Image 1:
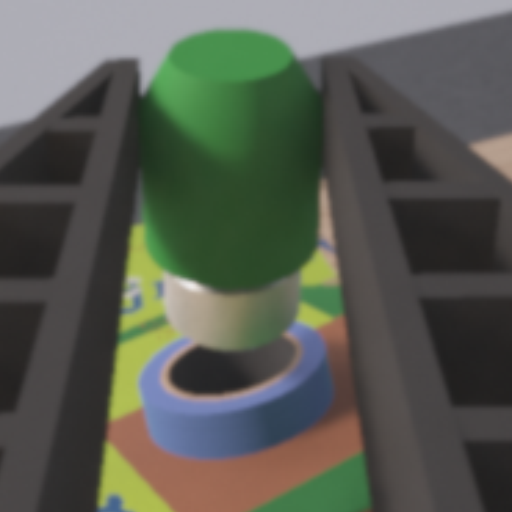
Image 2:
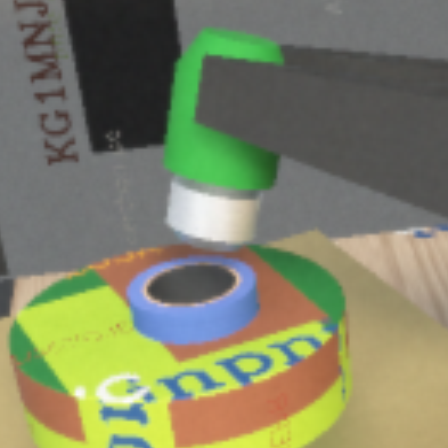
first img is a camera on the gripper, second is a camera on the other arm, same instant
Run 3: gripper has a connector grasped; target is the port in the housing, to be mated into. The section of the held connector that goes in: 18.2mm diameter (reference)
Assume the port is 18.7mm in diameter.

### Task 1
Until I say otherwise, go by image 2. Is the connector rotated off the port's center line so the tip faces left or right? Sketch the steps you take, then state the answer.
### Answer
Tip at x=208, y=241
30 mm back along its center line: x=232, y=91
If it were straight, that would be at x=187, y=95
The difference has a component of 45.5 px right
At about 5.15 px/mm, that's 45.5 / 5.15 = 8.8 mm
Its rear end leans asin(8.8 / 30) = 17° that way, so its tip points left
Answer: left
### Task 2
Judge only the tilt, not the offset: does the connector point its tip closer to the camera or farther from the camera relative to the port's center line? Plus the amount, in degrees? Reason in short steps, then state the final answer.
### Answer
If it were straight, the connector would be seen about 67° from end-on
It's seen about 75° from end-on
Its rear end leans 75 - 67 = 8° farther from the camera, so its tip points closer to the camera
Answer: closer, 8°
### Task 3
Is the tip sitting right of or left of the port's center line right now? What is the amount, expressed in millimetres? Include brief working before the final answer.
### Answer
Tip at x=208, y=241, port at x=191, y=284
Gap along the axis ≈ 8.3 mm
Pushed straight in, it lands at x=214, y=279
Its miss has a component of 23.3 px right
Scale that way ≈ 4.8 px/mm
Offset = 23.3 / 4.8 = 4.9 mm
Answer: right, 4.9 mm
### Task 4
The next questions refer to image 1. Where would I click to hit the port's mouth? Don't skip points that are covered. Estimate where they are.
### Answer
x=231, y=361
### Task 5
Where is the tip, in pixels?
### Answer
x=233, y=319
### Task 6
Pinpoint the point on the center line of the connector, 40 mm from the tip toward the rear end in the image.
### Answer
x=230, y=54
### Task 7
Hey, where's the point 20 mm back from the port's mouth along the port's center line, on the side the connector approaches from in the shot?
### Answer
x=203, y=230
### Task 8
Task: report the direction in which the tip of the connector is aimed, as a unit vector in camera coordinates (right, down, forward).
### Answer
[0.00, 0.91, 0.42]
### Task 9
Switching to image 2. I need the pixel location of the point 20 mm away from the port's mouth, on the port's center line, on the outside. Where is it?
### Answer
x=177, y=192
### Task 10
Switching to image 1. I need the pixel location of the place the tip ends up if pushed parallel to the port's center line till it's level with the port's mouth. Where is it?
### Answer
x=245, y=374
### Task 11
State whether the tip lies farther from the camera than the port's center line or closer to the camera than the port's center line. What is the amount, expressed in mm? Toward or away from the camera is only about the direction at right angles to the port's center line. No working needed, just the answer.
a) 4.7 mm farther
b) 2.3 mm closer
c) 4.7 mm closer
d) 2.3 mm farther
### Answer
c
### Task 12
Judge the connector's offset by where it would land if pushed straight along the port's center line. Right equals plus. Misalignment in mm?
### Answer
1.4 mm
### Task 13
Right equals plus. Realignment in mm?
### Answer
-1.4 mm
